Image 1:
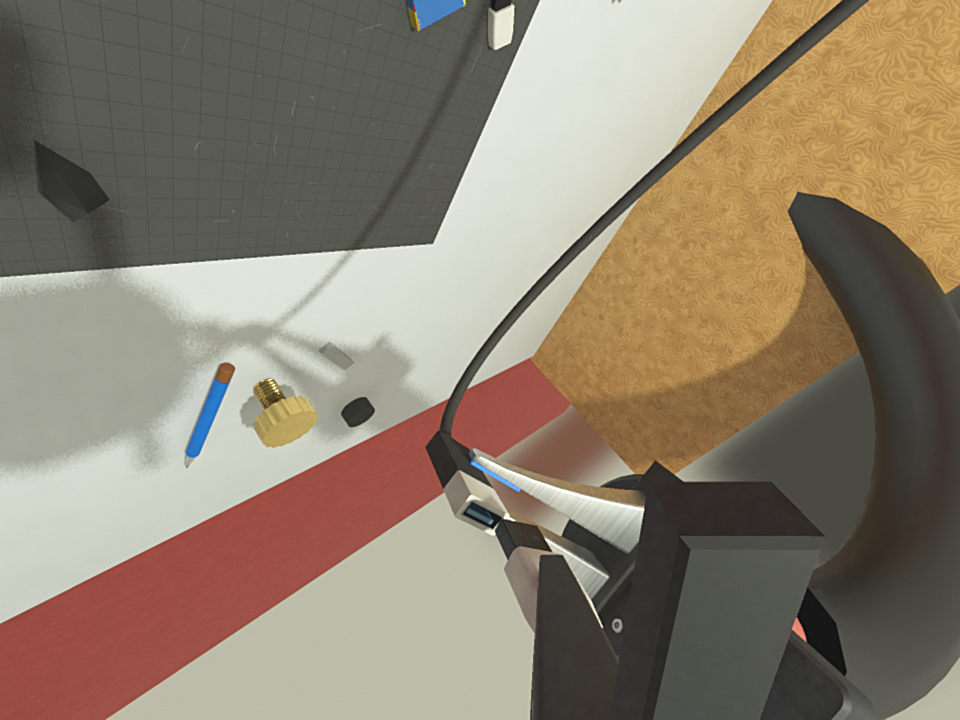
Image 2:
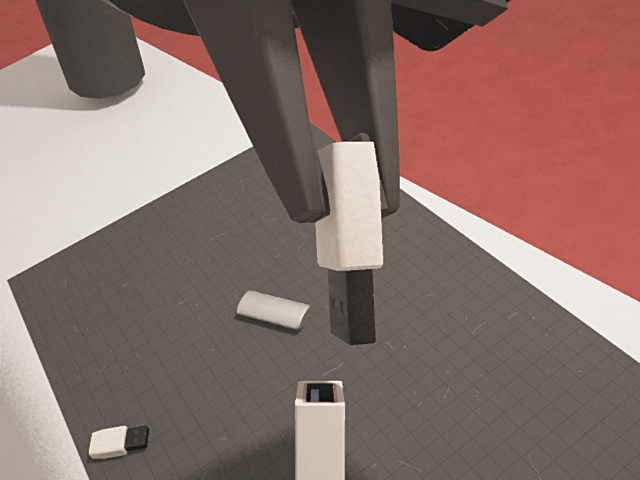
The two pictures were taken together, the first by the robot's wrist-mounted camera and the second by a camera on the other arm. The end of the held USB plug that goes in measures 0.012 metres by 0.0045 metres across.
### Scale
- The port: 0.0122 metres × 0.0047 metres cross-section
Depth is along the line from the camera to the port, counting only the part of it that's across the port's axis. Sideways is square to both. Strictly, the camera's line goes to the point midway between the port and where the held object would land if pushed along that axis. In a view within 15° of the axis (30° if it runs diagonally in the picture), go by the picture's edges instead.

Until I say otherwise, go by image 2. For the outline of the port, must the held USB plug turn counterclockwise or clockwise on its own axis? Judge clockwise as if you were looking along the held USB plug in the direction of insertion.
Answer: Clockwise

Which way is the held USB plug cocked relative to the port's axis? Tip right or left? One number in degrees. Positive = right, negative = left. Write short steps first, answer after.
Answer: Tip at (352, 338)
30 mm back along its center line: (343, 158)
If it were straight, that would be at (352, 158)
The difference has a component of 9.0 px left
At about 6.03 px/mm, that's 9.0 / 6.03 = 1.5 mm
Its tail end leans asin(1.5 / 30) = 3° that way, so its tip points right
Final answer: 3

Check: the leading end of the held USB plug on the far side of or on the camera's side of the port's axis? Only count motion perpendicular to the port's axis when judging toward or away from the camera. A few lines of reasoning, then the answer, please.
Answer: Image 2: tip at (352, 338), port at (319, 392)
Image 1: tip at (515, 528), port at (482, 515)
Let g be the gap along the axis, d the offset away from image 2's camera, and s the offset to the right in image 2
s ≈ 5.5 mm
In image 2 it looks 8.8 mm out along the axis: 0.96 g + 0.26 d - 0.01 s = 8.8
In image 1 it looks 7.0 mm out along the axis: 0.67 g - 0.66 d - 0.33 s = 7.0
Solving: g = 10.1 mm, d = -3.1 mm
Final answer: Camera's side

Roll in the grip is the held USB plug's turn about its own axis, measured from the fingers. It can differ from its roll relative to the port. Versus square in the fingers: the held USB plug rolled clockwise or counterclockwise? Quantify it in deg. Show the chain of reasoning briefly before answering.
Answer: Across its tip, its midline runs from (339, 339) to (365, 336)
Square in the fingers, that would run from (342, 340) to (361, 336)
So it's rolled about 27° clockwise
Final answer: Clockwise, 27 degrees
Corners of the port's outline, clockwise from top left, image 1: (471, 501), (502, 517), (493, 529), (461, 514)
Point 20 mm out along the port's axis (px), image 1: (509, 566)
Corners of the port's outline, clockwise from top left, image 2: (307, 383), (332, 383), (334, 402), (305, 402)
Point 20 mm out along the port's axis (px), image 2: (319, 277)
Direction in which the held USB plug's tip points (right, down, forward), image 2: [0.05, 1.00, 0.03]
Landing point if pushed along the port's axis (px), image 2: (352, 397)
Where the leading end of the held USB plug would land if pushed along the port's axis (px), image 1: (502, 505)
